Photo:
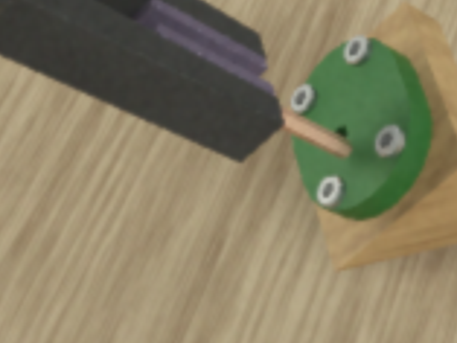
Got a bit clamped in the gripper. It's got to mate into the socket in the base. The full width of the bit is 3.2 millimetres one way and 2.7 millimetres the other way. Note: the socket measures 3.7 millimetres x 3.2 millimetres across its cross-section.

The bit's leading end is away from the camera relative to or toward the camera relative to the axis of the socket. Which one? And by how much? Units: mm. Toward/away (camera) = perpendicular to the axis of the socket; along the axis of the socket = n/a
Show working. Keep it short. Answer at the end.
Tip at (346, 150), socket at (339, 136)
Gap along the axis ≈ 1.2 mm
Pushed straight in, it lands at (351, 152)
Its miss has a component of 17.9 px toward the camera
Scale that way ≈ 3.94 px/mm
Offset = 17.9 / 3.94 = 4.5 mm
Answer: 4.5 mm toward
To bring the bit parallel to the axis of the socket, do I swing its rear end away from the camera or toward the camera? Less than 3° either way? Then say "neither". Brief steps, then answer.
Tip at (346, 150)
10 mm back along its center line: (301, 127)
If it were straight, that would be at (301, 127)
The difference has a component of 0.0 px toward the camera
At about 3.93 px/mm, that's 0.0 / 3.93 = 0.0 mm
Its rear end leans asin(0.0 / 10) = 0° that way
Answer: neither
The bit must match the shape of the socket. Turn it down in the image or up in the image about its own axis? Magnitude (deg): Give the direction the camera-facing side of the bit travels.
Can't tell exactly from this view: somewhere between 13° up and 43° down. A closer look or another angle would help.
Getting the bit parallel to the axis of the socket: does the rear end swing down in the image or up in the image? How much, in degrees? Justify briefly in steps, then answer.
Tip at (346, 150)
10 mm back along its center line: (301, 127)
If it were straight, that would be at (301, 127)
The difference has a component of 0.0 px down in the image
At about 6.49 px/mm, that's 0.0 / 6.49 = 0.0 mm
Its rear end leans asin(0.0 / 10) = 0° that way
Answer: 0°
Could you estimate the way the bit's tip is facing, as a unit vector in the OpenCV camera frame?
[0.68, 0.34, 0.65]
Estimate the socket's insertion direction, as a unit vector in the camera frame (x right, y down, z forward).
[0.68, 0.34, 0.65]
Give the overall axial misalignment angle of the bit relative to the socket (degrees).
0
